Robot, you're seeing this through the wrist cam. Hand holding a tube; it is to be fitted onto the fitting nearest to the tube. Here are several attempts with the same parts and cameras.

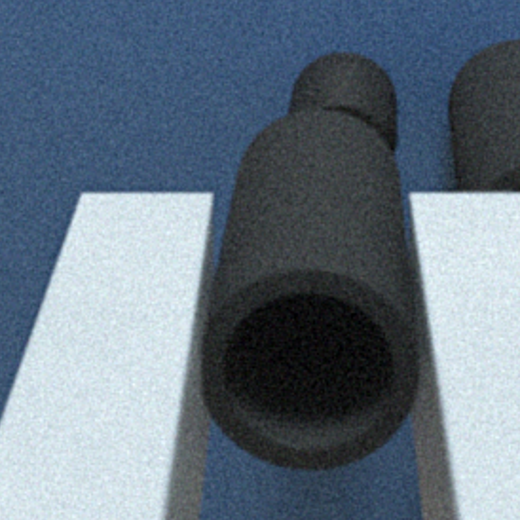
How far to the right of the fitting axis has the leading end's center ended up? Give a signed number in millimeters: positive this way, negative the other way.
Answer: -1.7
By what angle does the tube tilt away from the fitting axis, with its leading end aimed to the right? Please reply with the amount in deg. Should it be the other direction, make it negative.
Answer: -2
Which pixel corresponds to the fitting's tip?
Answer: [339, 147]
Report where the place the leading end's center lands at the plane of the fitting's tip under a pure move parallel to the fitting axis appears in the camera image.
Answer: [322, 153]
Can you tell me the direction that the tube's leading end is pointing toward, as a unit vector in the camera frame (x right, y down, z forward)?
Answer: [0.03, -0.22, 0.97]

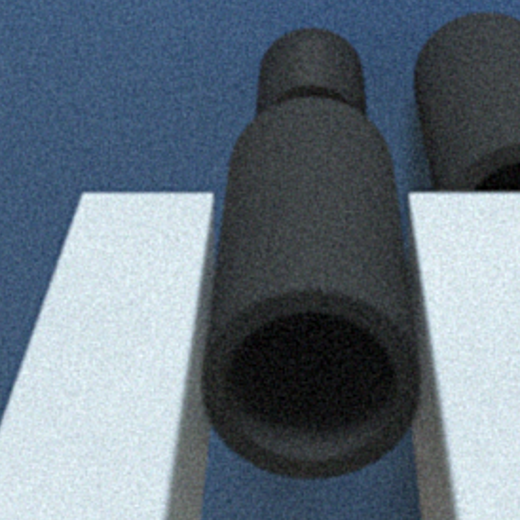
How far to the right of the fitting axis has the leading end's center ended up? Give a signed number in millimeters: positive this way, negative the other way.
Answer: 0.0
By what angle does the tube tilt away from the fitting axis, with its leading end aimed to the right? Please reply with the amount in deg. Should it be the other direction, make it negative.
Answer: 0
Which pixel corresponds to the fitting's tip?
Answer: [311, 126]
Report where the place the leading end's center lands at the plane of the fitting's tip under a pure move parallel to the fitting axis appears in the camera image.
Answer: [311, 126]
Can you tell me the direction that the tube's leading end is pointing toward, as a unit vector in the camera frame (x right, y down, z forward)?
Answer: [0.00, -0.30, 0.95]

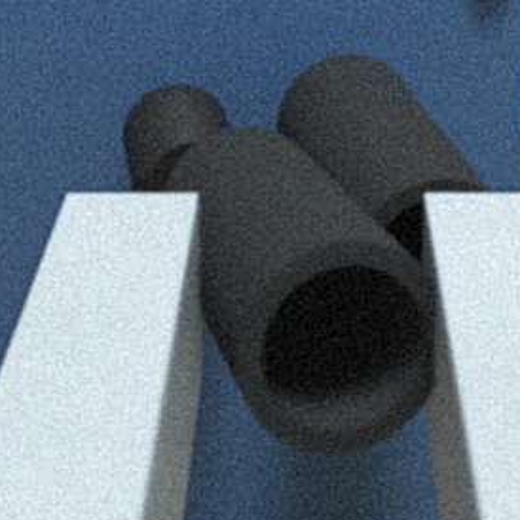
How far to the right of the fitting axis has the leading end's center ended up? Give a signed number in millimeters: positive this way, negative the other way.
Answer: 3.9
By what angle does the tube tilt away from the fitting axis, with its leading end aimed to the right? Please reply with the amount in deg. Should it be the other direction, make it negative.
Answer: -5
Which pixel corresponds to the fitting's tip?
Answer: [192, 184]
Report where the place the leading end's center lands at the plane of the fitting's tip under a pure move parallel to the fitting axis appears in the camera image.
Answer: [224, 164]
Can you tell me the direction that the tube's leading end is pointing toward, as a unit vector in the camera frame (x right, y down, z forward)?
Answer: [-0.27, -0.12, 0.95]

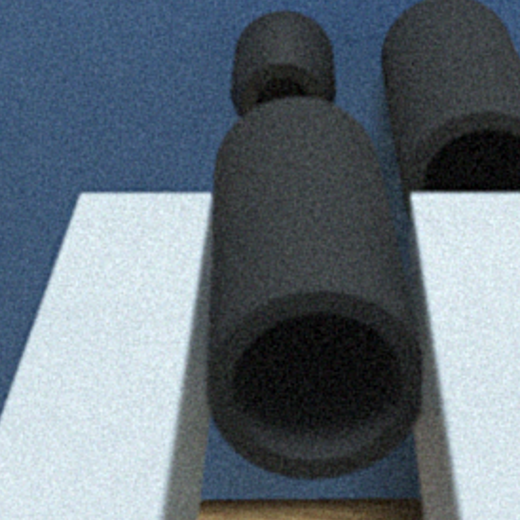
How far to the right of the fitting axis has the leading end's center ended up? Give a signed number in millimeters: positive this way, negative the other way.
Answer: 1.5
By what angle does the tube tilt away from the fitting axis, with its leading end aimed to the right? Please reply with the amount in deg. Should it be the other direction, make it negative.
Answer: -2
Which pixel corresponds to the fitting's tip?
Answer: [283, 102]
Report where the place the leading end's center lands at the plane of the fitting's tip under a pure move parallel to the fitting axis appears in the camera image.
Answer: [296, 94]
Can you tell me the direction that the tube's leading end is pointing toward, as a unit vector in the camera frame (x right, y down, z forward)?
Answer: [-0.06, -0.30, 0.95]

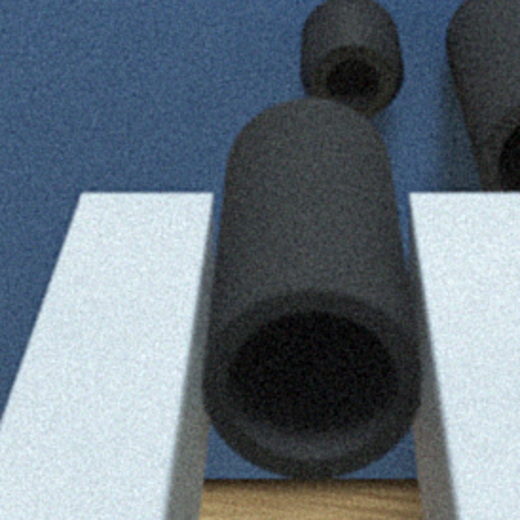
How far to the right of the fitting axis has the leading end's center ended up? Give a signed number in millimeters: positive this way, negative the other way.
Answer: -5.0
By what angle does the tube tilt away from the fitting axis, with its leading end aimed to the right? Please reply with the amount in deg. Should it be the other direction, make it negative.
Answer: -1
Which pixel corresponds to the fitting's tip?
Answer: [353, 83]
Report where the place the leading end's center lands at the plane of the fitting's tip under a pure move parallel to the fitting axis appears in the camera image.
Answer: [308, 85]
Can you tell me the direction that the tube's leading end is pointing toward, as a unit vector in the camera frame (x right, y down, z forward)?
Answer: [-0.01, -0.30, 0.95]

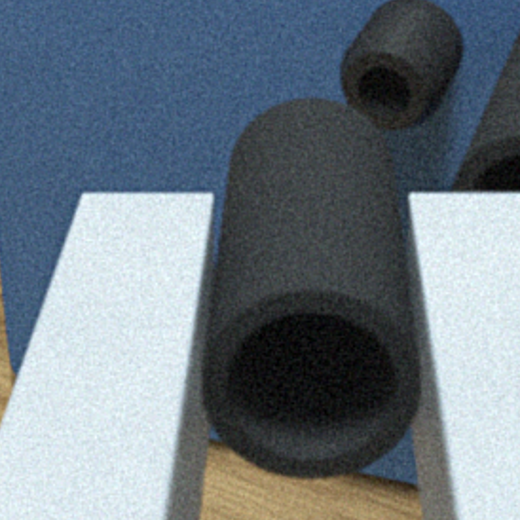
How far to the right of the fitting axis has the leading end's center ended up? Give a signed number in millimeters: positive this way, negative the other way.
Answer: -2.5
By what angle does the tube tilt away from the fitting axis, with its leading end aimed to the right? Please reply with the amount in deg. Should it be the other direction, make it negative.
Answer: -18
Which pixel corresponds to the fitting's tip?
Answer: [384, 92]
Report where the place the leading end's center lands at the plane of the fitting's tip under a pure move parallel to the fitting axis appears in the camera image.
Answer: [362, 94]
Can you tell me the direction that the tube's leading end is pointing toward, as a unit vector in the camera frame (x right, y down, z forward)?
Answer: [0.00, -0.30, 0.95]

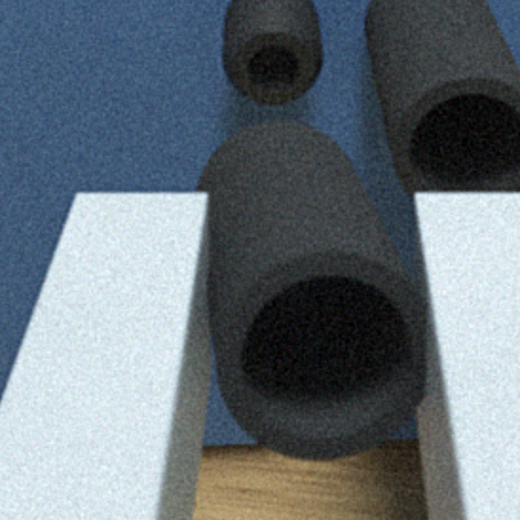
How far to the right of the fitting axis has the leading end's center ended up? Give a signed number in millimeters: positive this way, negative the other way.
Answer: -0.2
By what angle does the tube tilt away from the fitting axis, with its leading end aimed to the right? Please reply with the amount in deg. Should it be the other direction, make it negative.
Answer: -5
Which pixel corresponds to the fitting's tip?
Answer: [273, 69]
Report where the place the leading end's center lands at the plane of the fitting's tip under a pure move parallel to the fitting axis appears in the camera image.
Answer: [272, 83]
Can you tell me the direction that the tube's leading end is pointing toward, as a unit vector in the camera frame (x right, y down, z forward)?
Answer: [-0.13, -0.15, 0.98]

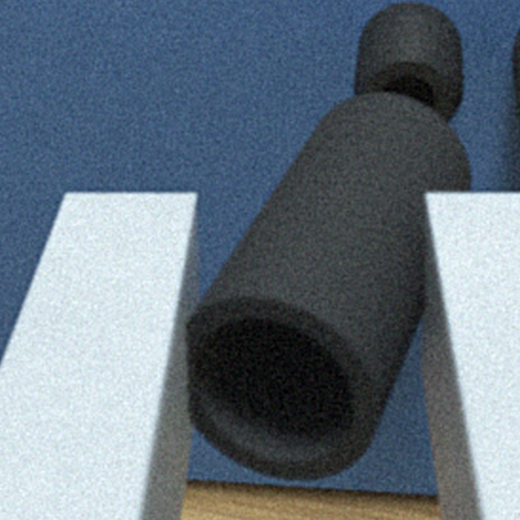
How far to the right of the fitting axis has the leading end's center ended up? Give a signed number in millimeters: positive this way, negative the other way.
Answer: -1.5
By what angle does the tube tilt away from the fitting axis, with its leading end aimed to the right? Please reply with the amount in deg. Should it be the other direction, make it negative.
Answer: 13
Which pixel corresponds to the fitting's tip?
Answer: [407, 100]
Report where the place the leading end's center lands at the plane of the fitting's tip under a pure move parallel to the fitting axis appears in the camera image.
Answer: [394, 99]
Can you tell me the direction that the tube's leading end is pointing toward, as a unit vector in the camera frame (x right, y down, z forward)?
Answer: [0.31, -0.34, 0.89]
